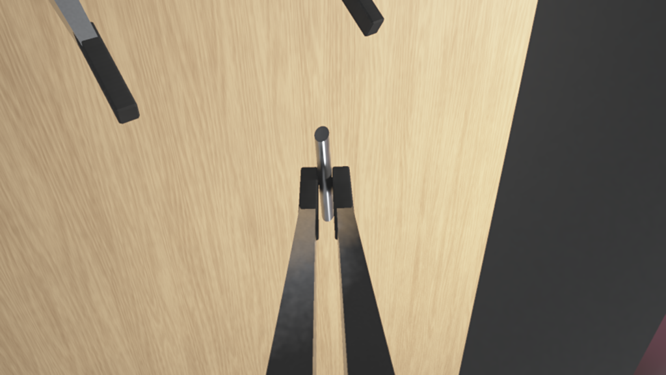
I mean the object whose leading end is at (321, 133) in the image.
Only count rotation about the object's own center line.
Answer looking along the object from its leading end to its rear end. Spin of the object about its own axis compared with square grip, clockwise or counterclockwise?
clockwise
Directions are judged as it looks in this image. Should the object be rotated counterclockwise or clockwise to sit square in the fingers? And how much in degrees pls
counterclockwise, 5°
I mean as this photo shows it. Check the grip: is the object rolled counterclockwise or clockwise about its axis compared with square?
clockwise
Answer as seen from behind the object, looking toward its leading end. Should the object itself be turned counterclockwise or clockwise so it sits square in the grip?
clockwise
